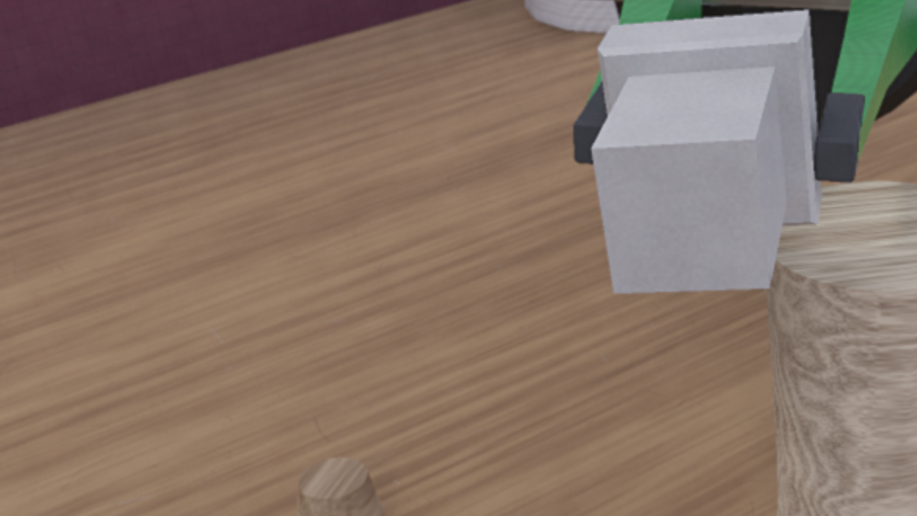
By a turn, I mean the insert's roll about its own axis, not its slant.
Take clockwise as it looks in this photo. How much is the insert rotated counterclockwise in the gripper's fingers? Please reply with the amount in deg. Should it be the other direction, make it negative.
7
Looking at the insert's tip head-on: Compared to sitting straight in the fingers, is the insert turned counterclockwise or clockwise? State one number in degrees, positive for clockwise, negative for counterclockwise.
-7
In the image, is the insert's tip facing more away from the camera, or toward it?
Toward
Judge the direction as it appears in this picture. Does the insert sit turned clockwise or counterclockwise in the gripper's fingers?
Counterclockwise
